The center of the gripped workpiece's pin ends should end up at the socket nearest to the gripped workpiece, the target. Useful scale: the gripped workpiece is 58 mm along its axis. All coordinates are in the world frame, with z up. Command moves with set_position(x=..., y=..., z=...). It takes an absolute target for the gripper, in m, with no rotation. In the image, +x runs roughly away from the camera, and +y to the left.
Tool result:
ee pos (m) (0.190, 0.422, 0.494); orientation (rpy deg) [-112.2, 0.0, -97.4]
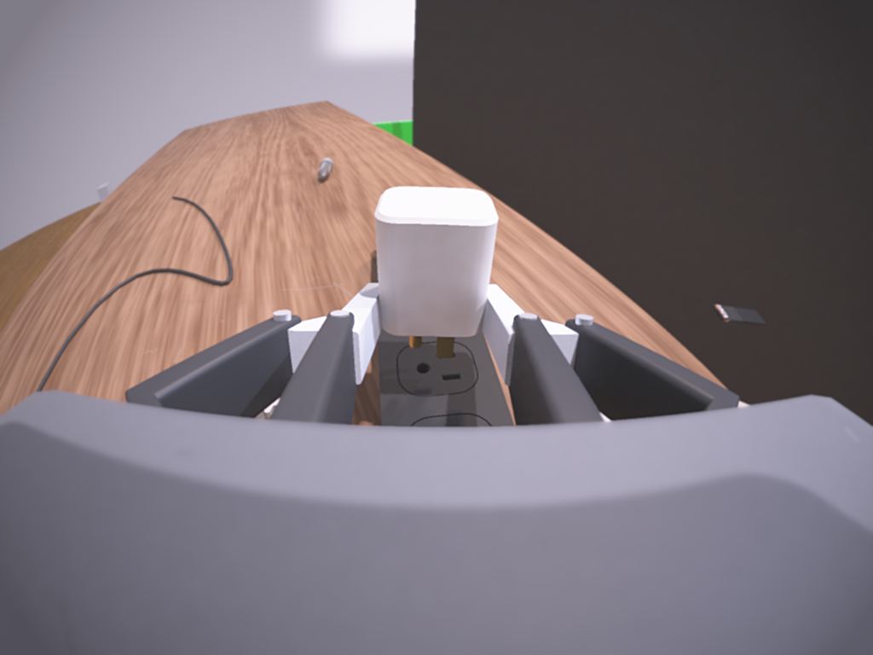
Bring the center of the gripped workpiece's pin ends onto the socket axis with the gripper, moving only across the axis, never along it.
set_position(x=0.193, y=0.419, z=0.494)
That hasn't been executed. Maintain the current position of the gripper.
set_position(x=0.190, y=0.422, z=0.494)
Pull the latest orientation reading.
[-112.2, 0.0, -97.4]
